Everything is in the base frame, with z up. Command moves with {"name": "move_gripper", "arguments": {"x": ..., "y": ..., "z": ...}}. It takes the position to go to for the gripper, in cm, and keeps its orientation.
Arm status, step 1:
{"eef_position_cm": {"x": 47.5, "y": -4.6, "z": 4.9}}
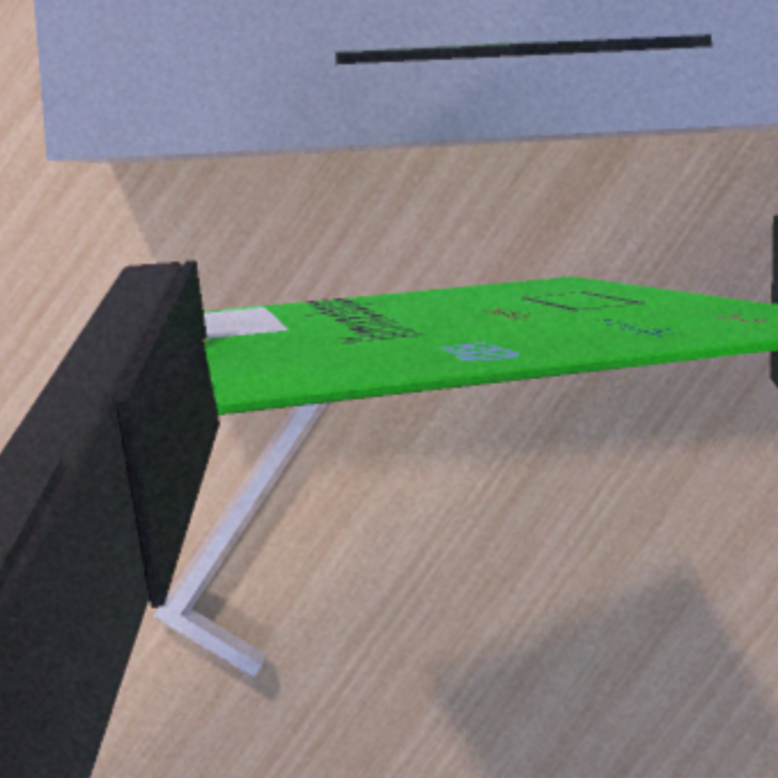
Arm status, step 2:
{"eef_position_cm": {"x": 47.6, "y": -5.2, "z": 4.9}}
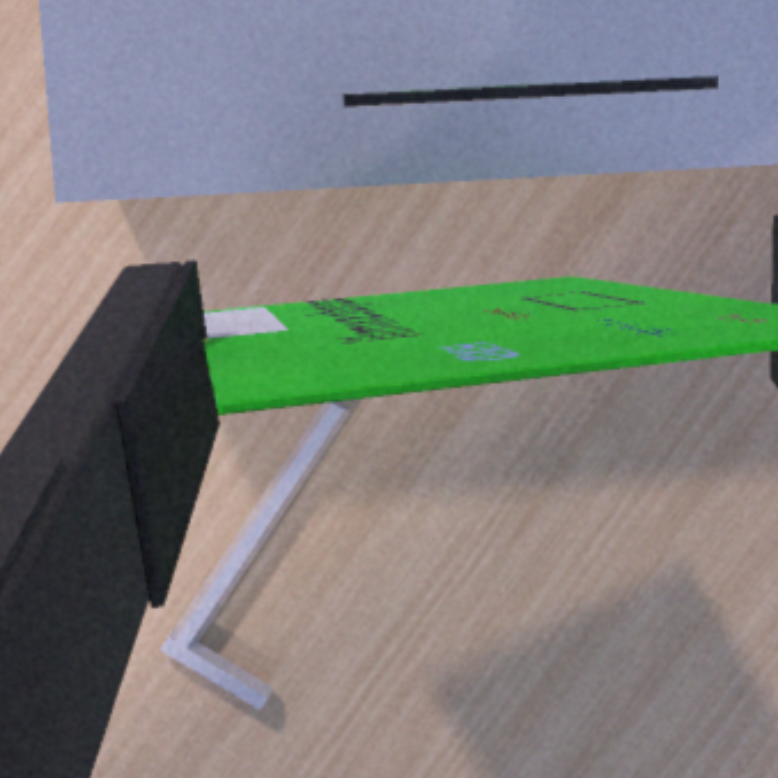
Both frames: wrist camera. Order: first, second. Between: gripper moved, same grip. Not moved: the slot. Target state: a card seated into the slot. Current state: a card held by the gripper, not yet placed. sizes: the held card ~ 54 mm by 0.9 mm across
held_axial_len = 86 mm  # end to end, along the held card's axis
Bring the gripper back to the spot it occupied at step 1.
{"name": "move_gripper", "arguments": {"x": 47.5, "y": -4.6, "z": 4.9}}
